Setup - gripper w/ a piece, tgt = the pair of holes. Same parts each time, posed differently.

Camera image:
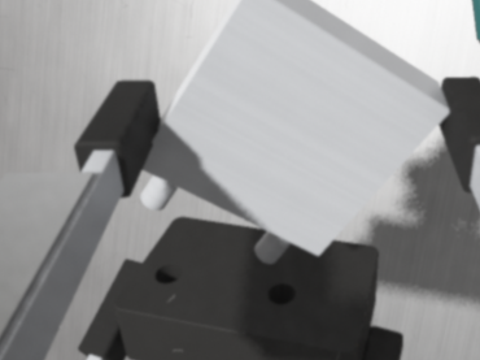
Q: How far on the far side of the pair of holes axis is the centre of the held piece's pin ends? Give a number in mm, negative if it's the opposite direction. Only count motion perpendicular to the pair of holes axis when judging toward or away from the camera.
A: 2
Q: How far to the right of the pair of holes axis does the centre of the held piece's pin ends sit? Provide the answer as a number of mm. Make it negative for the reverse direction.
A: -2
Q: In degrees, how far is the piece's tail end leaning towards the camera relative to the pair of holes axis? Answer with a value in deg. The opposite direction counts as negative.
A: 11
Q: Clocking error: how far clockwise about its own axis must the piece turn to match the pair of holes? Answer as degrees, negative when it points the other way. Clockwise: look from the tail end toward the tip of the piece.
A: 14
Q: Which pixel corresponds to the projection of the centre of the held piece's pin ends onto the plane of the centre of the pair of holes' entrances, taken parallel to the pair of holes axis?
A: (216, 280)
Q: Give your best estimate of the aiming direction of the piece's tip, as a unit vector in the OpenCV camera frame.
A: [-0.56, 0.71, 0.43]

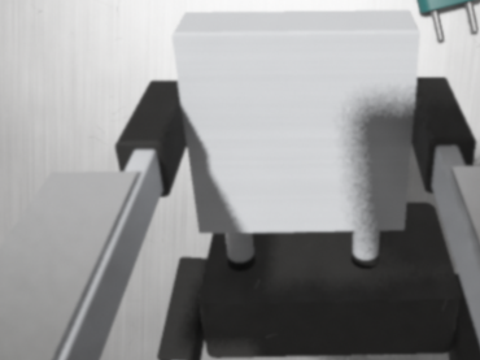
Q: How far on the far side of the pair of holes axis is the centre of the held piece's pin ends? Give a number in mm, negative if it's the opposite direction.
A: 0
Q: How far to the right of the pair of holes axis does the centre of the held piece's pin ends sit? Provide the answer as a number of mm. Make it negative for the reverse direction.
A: 0
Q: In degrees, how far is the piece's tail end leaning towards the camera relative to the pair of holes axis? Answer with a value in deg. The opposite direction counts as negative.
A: 0
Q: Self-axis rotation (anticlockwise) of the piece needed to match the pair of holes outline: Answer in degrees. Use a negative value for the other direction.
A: 0
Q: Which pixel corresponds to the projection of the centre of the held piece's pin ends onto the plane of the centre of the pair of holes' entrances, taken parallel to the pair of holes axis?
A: (303, 260)
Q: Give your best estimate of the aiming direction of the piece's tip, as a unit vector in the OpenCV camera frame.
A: [0.00, 0.87, 0.49]

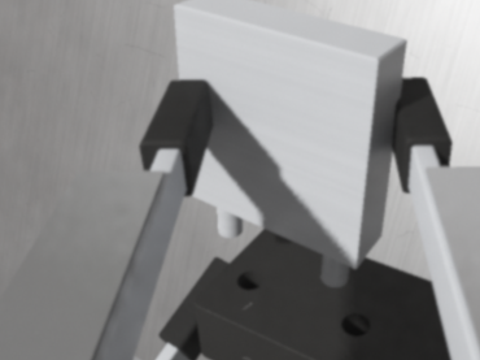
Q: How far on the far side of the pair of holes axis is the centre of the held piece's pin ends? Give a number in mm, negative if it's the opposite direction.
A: 4
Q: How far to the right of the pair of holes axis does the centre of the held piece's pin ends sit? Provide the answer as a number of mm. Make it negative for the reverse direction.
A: -5
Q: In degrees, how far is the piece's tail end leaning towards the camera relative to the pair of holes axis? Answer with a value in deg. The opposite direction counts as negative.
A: 1
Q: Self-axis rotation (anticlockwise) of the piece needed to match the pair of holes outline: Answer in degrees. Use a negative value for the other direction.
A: 2
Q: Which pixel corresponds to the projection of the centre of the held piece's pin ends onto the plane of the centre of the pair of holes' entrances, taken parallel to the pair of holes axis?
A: (281, 291)
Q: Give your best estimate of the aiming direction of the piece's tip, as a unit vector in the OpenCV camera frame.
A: [-0.05, 0.87, 0.49]

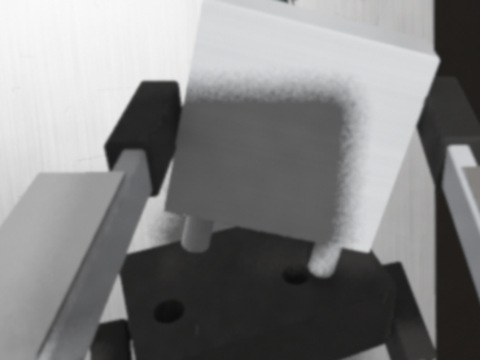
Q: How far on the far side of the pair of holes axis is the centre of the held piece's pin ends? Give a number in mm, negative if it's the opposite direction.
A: 6
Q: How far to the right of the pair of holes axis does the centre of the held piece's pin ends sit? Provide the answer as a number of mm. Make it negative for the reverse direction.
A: 6
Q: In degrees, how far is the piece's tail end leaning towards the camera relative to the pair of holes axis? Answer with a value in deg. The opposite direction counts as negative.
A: -3
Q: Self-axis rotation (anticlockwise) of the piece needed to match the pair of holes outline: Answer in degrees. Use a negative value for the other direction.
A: 22
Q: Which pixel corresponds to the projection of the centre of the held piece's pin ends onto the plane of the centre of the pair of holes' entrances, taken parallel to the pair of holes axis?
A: (259, 272)
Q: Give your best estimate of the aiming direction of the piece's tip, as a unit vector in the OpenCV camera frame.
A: [-0.26, 0.88, 0.40]

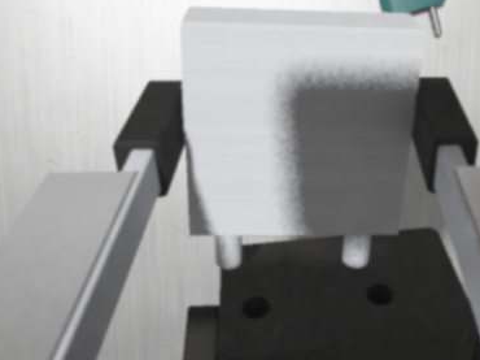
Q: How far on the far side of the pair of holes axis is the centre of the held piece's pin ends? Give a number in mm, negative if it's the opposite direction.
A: 4
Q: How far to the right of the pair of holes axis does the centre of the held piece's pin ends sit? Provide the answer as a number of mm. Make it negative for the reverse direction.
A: -6
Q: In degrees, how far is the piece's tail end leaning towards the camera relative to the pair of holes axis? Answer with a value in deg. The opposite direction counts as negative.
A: -6
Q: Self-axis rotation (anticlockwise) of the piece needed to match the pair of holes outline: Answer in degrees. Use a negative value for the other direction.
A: 3
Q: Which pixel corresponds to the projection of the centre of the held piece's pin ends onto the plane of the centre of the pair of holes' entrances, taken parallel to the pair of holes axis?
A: (293, 290)
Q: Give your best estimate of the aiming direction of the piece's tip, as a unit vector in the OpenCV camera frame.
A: [-0.06, 0.90, 0.42]

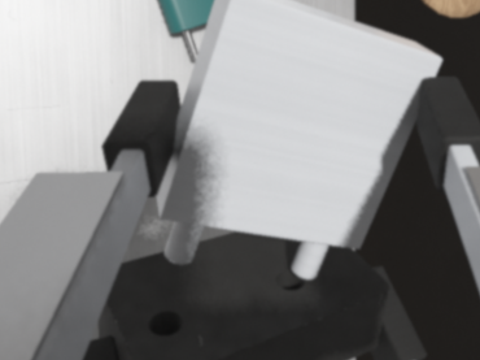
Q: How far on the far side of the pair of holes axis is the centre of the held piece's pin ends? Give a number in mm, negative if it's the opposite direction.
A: 6
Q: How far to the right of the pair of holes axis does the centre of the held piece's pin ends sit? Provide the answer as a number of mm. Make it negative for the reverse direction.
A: 2
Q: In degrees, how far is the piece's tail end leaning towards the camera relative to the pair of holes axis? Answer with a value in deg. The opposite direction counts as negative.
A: -7
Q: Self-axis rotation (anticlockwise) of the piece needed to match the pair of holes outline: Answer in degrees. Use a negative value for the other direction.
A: 16
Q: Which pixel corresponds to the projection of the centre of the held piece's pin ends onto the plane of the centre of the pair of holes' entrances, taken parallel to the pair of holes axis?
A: (242, 282)
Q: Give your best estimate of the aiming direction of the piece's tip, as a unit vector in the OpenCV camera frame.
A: [-0.35, 0.90, 0.27]

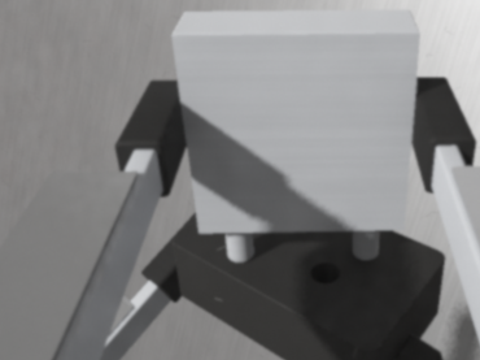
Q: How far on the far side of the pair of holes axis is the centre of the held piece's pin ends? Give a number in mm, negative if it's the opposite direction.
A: -3
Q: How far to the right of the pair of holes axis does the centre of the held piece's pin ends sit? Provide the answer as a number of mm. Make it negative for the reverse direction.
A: 7
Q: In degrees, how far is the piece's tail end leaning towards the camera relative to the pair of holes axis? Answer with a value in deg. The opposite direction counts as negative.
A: 0
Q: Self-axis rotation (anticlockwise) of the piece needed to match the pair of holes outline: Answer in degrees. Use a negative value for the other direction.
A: -36
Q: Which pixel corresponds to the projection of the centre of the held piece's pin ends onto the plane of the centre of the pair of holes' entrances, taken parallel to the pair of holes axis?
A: (303, 254)
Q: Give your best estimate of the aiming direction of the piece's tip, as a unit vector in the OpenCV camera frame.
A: [0.00, 0.87, 0.49]

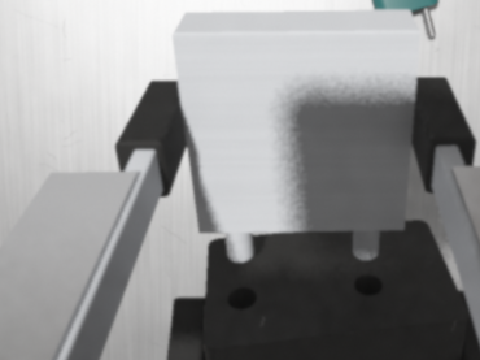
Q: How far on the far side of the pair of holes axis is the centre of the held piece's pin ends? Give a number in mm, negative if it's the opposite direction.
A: 7
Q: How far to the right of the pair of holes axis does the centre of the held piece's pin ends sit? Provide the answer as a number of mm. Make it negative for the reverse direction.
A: 0
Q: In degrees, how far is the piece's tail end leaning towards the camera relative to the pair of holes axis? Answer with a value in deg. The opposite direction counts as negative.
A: 0
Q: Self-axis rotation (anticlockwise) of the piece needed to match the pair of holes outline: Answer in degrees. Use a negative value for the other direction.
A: 7
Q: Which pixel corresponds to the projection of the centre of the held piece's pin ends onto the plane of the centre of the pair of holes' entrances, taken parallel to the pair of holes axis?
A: (303, 272)
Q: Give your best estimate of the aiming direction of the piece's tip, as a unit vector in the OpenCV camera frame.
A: [0.00, 0.87, 0.49]
